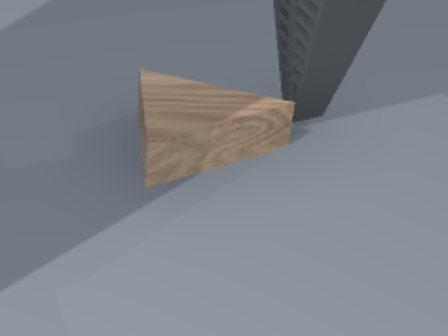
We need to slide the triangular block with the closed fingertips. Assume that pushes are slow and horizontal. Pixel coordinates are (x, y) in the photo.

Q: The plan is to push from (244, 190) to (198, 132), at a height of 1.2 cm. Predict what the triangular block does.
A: It slides along with almost no turn.
